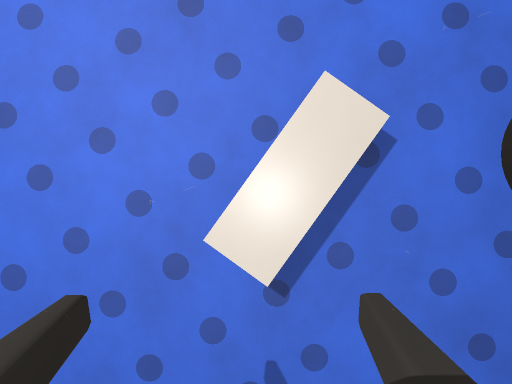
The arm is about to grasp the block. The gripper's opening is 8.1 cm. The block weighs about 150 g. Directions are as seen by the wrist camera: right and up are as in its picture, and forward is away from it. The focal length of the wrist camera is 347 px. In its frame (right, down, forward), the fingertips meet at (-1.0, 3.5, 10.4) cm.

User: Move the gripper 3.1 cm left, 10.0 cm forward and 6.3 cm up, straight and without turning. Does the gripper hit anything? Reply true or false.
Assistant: false

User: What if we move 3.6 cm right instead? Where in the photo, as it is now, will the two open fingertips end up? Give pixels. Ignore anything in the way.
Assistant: (208, 309) and (479, 308)
